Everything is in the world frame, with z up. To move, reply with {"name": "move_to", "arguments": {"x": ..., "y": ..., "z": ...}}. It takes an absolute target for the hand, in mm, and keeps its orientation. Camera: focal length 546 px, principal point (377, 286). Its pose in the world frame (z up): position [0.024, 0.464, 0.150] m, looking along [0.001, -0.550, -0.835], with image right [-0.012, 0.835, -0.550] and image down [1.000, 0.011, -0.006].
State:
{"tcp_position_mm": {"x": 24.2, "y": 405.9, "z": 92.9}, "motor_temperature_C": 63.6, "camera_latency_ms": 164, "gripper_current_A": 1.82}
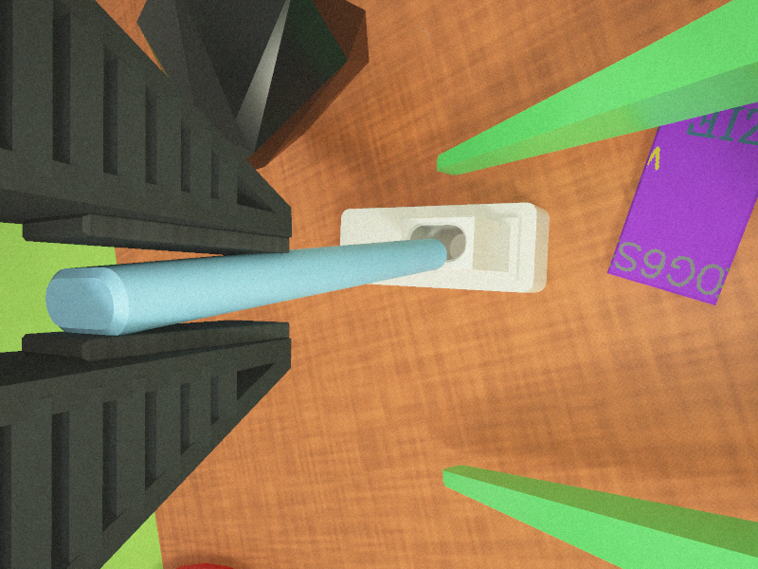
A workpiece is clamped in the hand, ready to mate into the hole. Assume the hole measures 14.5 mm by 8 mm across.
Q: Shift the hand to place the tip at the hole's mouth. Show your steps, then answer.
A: Now at {"x": 24.2, "y": 405.9, "z": 92.9}
Move by {"x": -2.9, "y": 3.1, "z": -1.0}
x: 24.2 - 2.9 = 21.3
y: 405.9 + 3.1 = 409.0
z: 92.9 - 1.0 = 91.9
=> {"name": "move_to", "arguments": {"x": 21.3, "y": 409.0, "z": 91.9}}
